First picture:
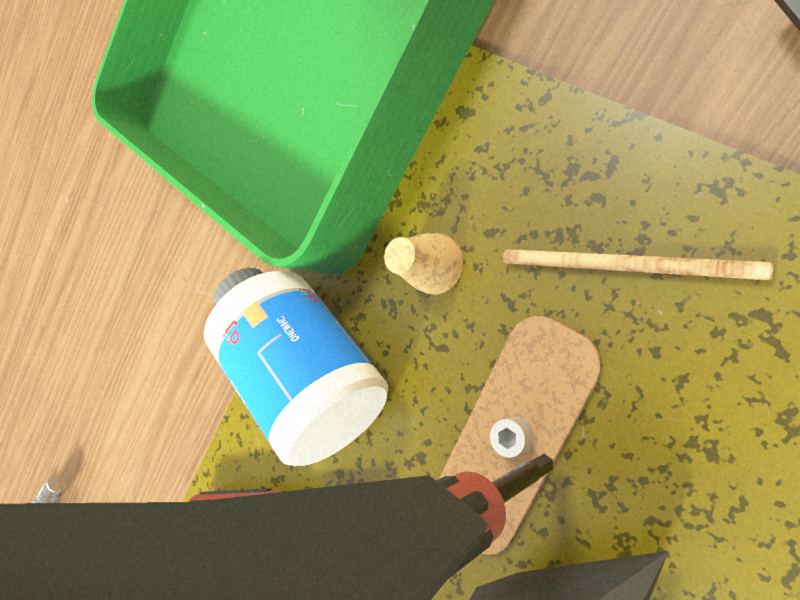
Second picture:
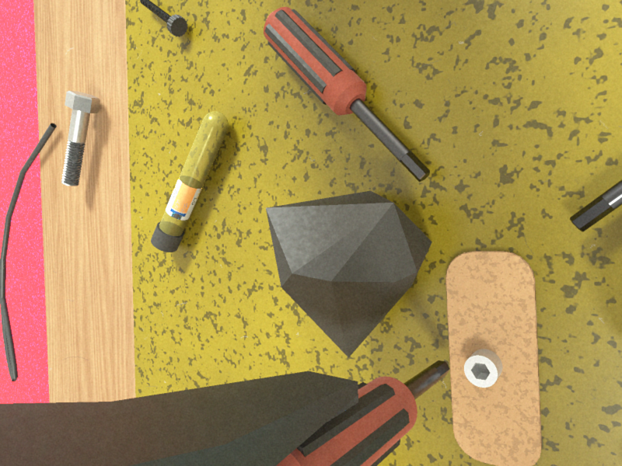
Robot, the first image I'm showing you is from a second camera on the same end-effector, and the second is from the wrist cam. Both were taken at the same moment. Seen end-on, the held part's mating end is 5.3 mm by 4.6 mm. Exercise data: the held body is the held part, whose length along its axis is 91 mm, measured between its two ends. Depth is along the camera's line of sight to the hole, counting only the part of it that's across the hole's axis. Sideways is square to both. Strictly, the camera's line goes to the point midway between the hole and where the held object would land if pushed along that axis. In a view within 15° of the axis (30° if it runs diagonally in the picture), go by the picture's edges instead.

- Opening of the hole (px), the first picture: (507,438)
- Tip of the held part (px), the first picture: (545,463)
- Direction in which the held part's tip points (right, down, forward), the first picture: [0.57, 0.00, 0.82]
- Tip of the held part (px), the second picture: (442,367)
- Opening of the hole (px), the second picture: (480,371)
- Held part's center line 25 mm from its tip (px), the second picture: (413,388)
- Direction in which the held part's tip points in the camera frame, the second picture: [0.57, 0.00, 0.82]
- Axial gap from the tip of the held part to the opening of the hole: 0.3 mm
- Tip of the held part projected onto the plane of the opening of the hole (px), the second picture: (442,367)
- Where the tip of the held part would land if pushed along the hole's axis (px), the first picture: (545,462)
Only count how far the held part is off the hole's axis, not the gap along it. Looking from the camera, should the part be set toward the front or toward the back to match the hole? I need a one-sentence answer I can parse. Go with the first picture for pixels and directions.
It should be set toward the back.
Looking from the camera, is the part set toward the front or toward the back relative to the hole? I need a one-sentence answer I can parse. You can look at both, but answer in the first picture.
It is set toward the front.
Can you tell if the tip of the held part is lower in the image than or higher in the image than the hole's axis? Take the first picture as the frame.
Lower
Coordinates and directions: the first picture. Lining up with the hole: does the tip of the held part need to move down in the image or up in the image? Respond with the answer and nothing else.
Up
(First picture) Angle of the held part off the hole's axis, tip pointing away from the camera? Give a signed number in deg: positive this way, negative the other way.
-3
